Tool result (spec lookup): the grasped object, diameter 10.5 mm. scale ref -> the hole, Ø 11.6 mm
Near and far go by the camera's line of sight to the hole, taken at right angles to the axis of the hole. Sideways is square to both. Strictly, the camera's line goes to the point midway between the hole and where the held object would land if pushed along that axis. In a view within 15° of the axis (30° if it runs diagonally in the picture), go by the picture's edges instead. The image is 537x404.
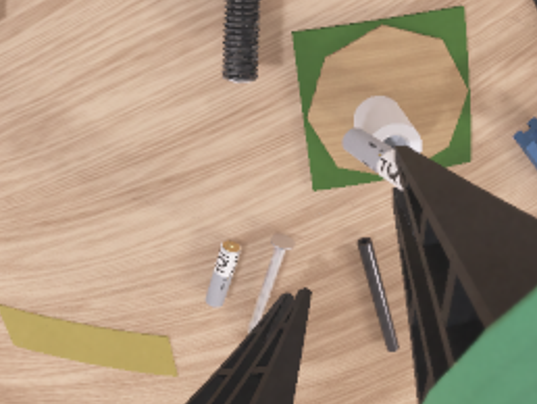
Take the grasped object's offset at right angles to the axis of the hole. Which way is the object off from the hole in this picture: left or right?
left
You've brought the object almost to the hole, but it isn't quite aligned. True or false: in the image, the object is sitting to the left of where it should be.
True
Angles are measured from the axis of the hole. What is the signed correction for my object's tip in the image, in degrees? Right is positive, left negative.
20°
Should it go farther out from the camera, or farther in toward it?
Farther out from the camera, 12.7 mm.
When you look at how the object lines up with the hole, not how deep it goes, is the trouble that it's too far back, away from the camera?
No
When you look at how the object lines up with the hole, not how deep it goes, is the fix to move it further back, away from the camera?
Yes
